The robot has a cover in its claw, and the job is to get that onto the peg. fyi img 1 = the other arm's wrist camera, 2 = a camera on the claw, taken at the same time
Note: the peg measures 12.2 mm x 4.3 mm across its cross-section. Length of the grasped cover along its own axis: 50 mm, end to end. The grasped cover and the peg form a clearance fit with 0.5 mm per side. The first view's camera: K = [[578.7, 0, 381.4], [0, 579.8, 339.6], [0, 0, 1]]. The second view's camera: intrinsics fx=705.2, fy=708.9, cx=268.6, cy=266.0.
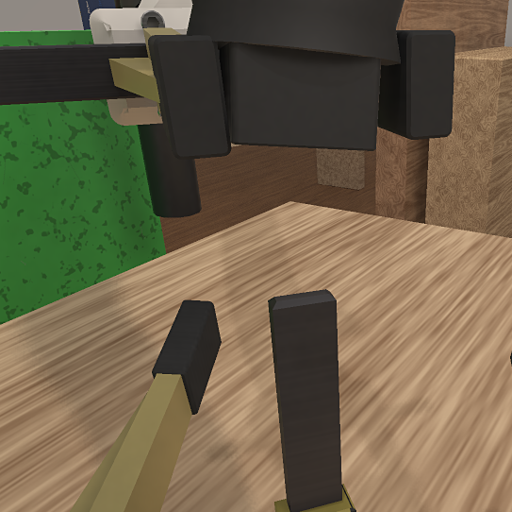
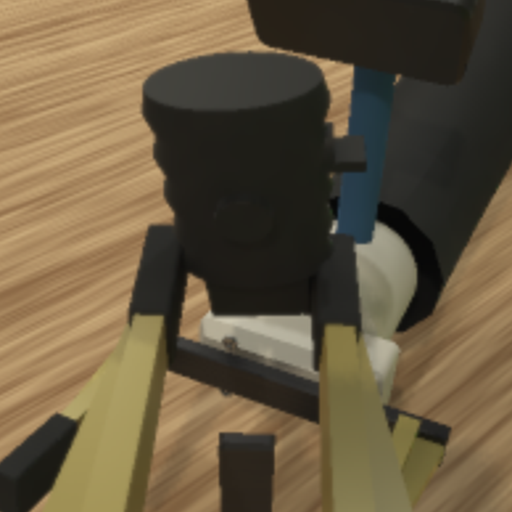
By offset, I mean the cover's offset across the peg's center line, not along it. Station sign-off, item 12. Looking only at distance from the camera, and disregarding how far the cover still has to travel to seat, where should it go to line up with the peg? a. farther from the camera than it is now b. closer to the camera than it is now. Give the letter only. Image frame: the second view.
b

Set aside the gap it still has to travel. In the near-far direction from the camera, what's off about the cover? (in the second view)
It's too far from the camera.

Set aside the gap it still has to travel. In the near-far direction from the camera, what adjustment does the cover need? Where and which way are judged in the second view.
Move it nearer the camera.

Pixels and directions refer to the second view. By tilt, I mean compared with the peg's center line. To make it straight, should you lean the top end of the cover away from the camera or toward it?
away

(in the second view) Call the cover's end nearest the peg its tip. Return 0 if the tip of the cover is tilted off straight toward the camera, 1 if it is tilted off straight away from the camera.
1

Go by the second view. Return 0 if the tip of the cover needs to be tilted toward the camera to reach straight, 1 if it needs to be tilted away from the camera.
0

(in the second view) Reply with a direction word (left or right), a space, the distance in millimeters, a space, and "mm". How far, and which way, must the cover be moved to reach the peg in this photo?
left 2.9 mm

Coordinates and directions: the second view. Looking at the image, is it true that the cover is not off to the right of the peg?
No

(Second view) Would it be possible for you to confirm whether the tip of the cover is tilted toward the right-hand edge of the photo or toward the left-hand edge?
It is tilted toward the right-hand edge.

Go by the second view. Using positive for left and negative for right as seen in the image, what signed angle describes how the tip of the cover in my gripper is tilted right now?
-6°

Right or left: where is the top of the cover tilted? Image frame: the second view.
left
